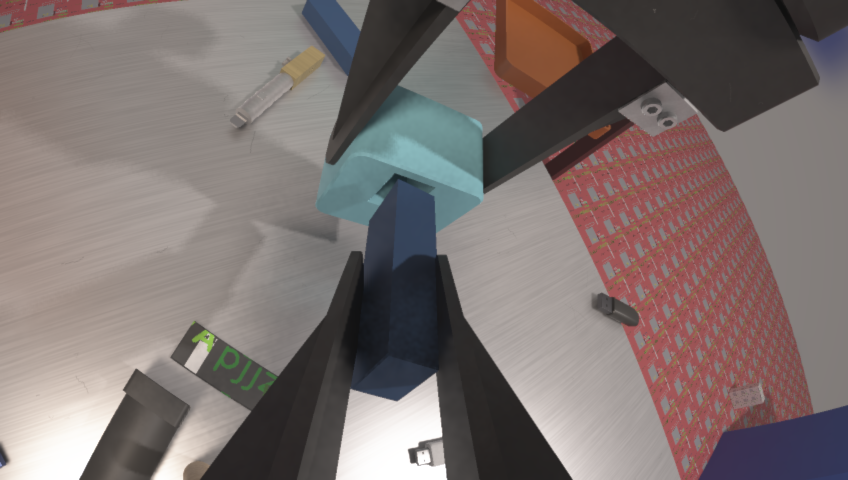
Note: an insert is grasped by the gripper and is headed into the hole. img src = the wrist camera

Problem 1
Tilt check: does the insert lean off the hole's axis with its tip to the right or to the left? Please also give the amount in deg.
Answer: Left, 2°
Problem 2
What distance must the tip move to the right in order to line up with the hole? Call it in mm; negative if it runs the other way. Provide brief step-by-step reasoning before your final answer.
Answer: Tip at x=400, y=208, hole at x=400, y=194
Gap along the axis ≈ 6.8 mm
Pushed straight in, it lands at x=402, y=190
Its miss has a component of 2.2 px to the right
Scale that way ≈ 2.9 px/mm
Offset = 2.2 / 2.9 = 0.8 mm
Final answer: -0.8
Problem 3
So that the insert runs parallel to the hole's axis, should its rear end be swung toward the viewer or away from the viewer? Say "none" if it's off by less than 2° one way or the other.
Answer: Away
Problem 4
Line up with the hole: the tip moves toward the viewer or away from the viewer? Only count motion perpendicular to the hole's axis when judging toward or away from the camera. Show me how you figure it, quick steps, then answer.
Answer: Tip at x=400, y=208, hole at x=400, y=194
Gap along the axis ≈ 6.8 mm
Pushed straight in, it lands at x=402, y=190
Its miss has a component of 4.2 px toward the viewer
Scale that way ≈ 1.49 px/mm
Offset = 4.2 / 1.49 = 2.8 mm
Final answer: Away
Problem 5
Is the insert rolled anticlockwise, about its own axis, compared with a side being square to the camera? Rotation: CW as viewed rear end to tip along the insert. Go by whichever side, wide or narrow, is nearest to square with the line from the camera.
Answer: No
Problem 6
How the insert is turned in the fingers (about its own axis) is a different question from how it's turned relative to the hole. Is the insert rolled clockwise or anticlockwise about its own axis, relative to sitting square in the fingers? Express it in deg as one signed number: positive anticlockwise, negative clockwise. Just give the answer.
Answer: -28
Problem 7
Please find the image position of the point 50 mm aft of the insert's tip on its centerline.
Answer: x=395, y=333
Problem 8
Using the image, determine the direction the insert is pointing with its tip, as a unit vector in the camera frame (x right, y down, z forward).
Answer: [-0.02, -0.70, 0.72]
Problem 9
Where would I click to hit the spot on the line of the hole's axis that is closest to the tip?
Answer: x=398, y=211
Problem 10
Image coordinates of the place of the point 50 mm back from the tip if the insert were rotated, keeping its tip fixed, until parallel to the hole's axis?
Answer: x=387, y=358
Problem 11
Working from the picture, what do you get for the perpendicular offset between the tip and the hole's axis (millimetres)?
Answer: 2.9 mm
